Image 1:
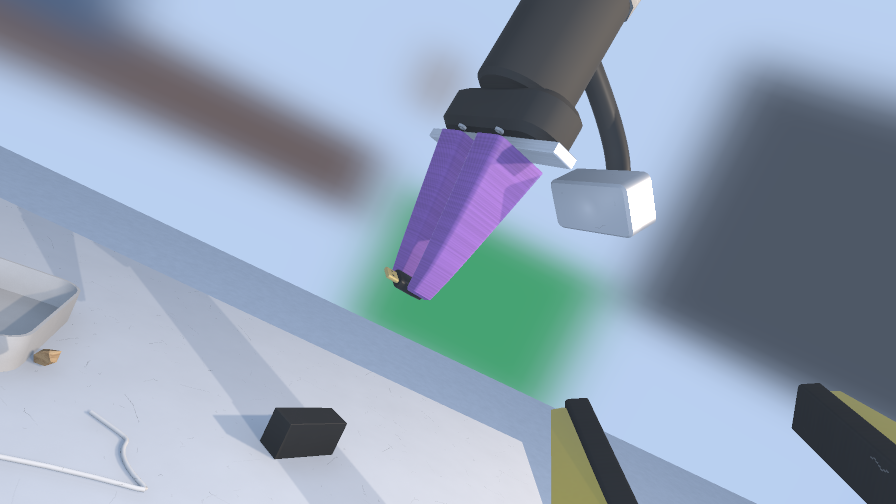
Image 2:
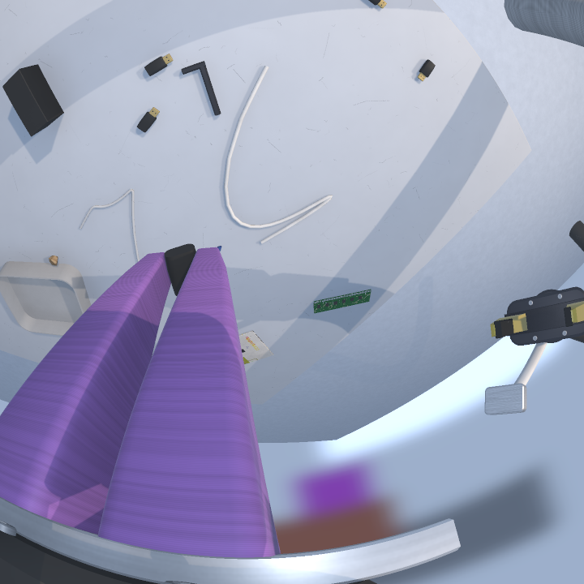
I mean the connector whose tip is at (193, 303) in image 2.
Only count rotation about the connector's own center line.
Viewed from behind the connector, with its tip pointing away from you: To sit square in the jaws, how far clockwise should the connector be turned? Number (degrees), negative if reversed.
26

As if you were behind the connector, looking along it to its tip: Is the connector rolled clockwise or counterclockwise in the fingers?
Counterclockwise

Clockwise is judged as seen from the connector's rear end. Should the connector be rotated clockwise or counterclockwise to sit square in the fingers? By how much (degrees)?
26 degrees clockwise
